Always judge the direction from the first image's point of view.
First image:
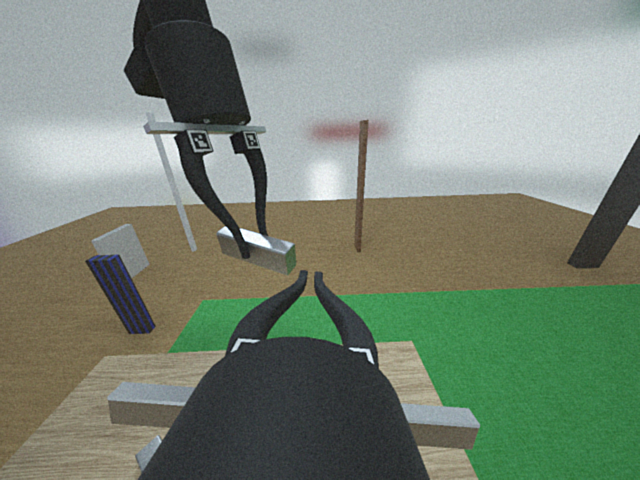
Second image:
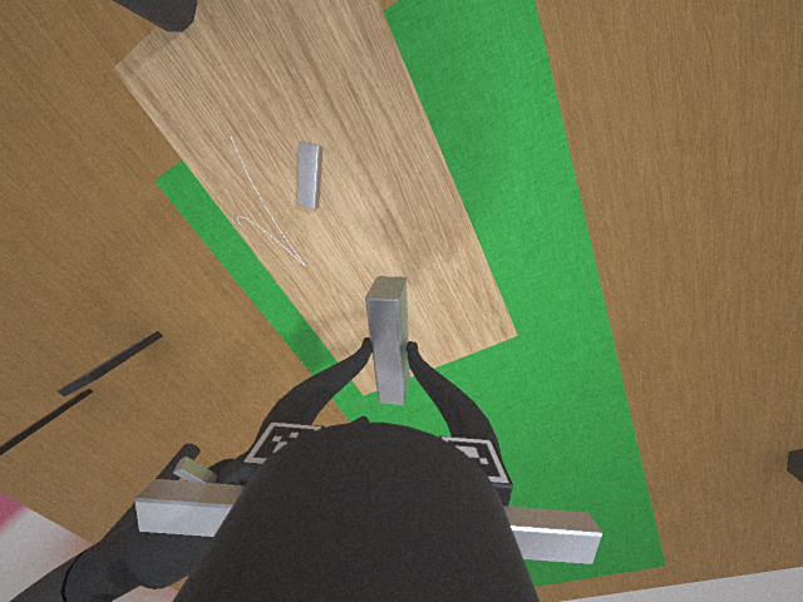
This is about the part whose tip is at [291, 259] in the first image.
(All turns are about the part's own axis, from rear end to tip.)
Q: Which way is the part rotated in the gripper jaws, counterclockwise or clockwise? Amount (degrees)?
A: Counterclockwise, 8°
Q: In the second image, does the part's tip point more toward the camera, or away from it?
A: Away
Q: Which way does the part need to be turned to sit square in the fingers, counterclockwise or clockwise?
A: Clockwise
